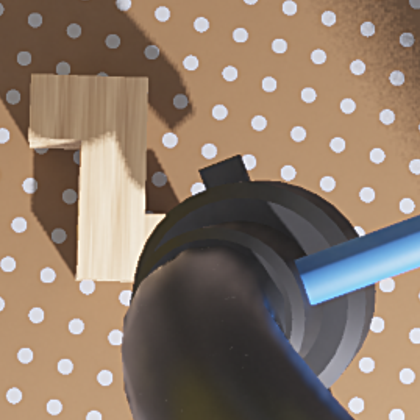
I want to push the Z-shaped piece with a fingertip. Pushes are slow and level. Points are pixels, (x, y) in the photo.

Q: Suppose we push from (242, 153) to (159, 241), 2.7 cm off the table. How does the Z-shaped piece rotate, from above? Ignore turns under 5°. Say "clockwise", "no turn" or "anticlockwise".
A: clockwise
